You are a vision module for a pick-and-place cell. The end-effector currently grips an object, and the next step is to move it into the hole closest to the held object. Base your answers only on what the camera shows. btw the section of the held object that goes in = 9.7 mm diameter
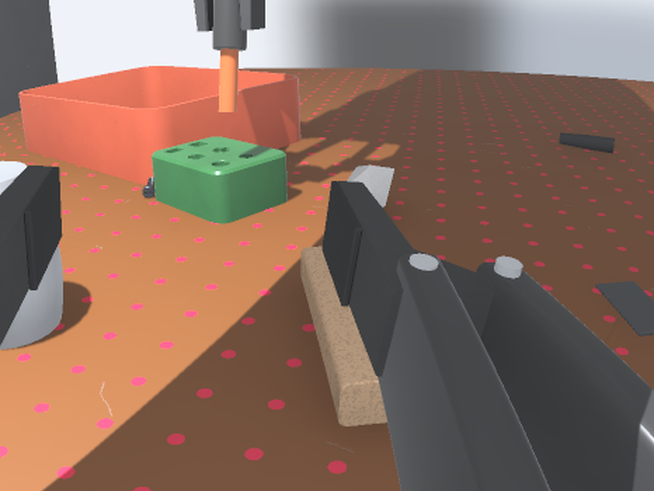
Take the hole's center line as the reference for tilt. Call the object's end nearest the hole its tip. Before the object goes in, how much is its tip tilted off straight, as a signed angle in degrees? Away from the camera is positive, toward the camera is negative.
-11°
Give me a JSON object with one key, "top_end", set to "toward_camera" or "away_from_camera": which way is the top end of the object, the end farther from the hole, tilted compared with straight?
{"top_end": "away_from_camera"}
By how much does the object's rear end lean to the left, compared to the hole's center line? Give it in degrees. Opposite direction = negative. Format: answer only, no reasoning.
-6
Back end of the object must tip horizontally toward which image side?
Left
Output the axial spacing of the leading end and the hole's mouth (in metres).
0.0280 m
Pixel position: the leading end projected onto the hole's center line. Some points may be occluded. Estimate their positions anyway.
(217, 112)
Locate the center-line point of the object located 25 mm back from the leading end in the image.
(229, 64)
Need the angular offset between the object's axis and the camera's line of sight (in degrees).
90°
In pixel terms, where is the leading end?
(227, 112)
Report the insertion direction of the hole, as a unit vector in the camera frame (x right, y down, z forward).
[0.08, 0.94, 0.33]
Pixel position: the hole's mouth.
(220, 163)
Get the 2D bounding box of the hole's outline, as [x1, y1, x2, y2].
[211, 160, 229, 166]
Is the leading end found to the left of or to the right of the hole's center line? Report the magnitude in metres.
Right, 0.0055 m
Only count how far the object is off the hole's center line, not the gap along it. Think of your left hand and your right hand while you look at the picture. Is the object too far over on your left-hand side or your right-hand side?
It's too far over on the right-hand side.
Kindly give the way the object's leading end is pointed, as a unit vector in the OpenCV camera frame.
[-0.03, 0.99, 0.15]
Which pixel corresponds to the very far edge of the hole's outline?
(220, 160)
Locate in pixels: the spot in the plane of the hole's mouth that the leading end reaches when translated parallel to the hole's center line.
(231, 163)
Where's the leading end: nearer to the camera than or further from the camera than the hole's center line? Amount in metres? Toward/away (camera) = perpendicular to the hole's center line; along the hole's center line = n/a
Hard to tell from this view: probably between 0.0110 m nearer and 0.0010 m further. I'd look again from closer, or from another side.
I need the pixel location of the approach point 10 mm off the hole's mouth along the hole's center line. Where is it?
(219, 145)
